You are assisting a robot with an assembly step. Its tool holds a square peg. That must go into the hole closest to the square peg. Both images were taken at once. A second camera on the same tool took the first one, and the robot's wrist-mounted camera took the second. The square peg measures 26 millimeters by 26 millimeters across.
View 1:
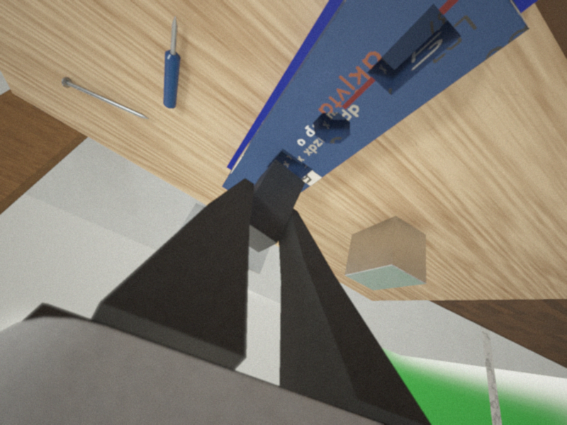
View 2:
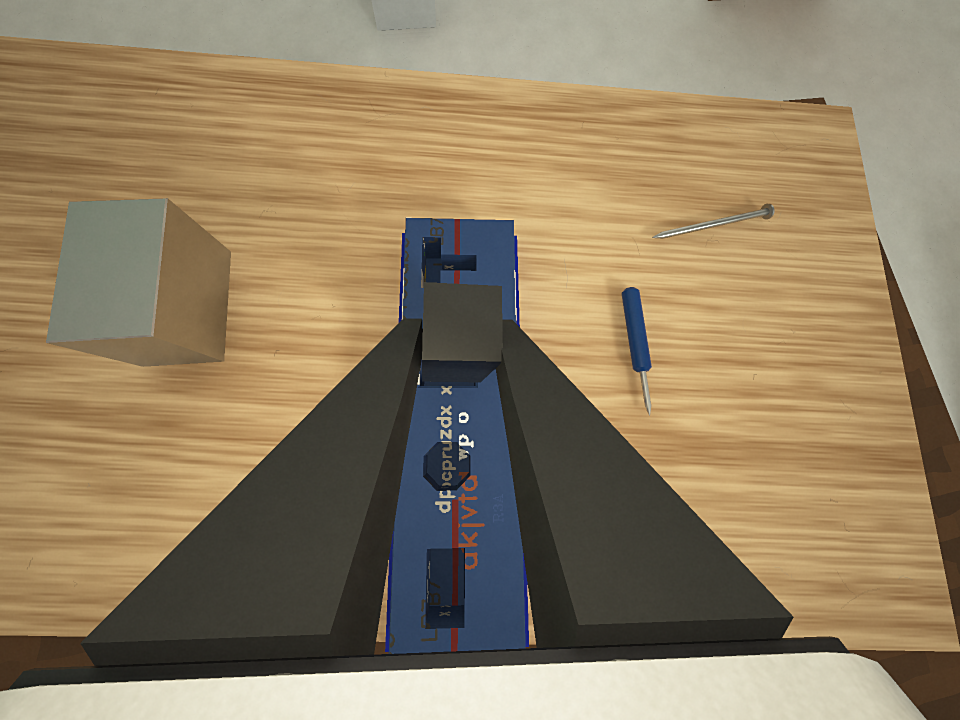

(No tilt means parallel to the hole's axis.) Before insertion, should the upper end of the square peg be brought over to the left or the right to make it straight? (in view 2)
left
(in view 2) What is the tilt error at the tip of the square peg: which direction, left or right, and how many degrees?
Left, 5°
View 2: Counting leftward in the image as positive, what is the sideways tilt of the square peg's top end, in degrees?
-5°
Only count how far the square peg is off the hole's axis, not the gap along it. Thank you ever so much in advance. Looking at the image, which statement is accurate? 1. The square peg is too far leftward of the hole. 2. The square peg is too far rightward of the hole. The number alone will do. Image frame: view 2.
2
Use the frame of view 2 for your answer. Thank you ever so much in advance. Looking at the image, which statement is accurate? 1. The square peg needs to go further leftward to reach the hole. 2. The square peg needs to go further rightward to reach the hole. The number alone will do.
1
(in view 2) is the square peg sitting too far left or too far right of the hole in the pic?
too far right
